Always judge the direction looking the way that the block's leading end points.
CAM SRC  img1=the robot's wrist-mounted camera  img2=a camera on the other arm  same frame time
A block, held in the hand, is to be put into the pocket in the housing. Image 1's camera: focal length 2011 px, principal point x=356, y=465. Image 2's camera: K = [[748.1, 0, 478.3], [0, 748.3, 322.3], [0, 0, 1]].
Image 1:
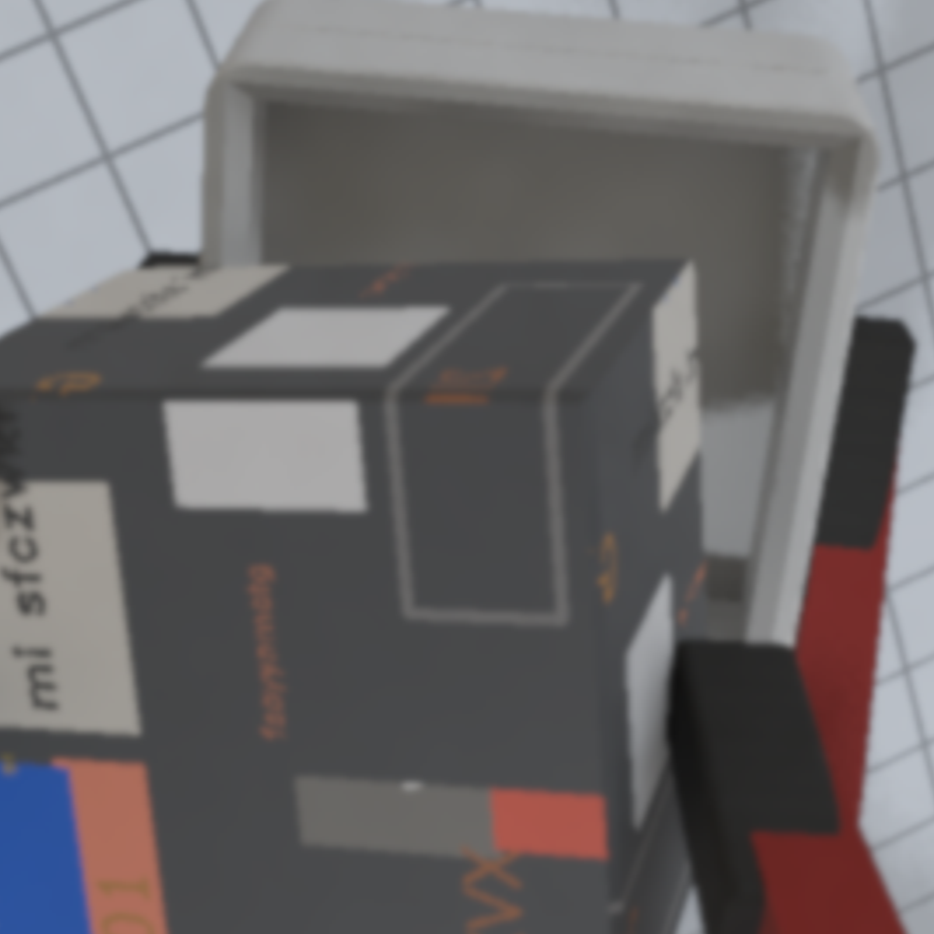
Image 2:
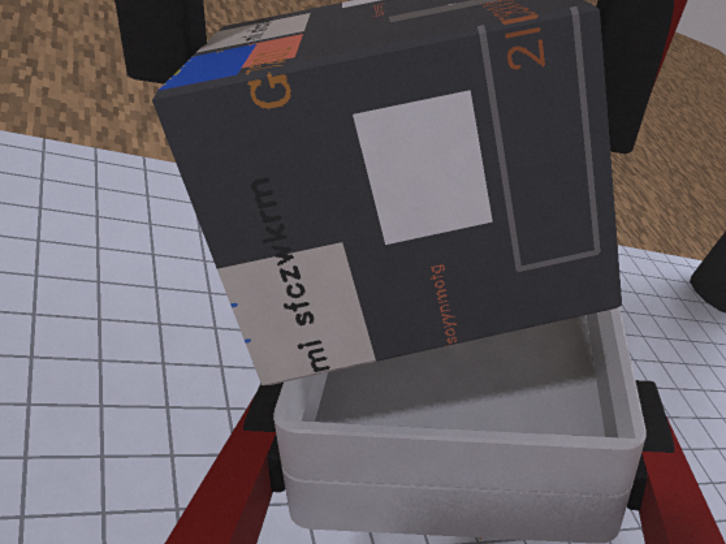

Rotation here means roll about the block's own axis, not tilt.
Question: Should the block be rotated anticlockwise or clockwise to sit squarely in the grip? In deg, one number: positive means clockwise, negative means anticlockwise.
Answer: 8.5
